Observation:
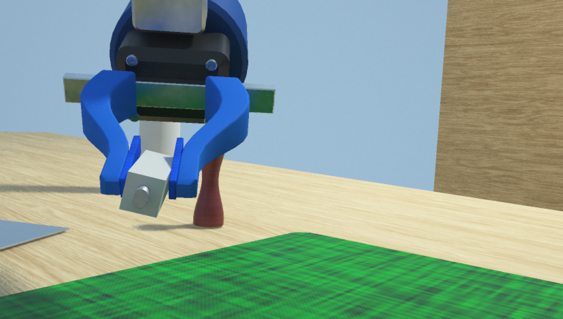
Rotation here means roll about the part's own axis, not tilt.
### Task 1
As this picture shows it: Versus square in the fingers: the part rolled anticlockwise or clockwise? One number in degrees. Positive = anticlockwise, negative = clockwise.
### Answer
-12
